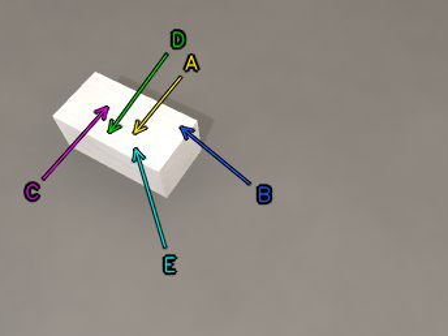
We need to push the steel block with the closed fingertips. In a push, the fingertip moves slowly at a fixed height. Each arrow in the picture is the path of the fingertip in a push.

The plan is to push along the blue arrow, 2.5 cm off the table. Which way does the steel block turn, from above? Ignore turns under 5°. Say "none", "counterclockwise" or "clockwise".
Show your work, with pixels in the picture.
The push goes from (249, 183) to (181, 127).
In the picture, it goes mostly left.
The center of mass is at (130, 134). Projected to the push's height, it's at (126, 123).
The push's line passes above the center of mass.
Pushing left, above the center of mass, turns it counterclockwise.
Answer: counterclockwise
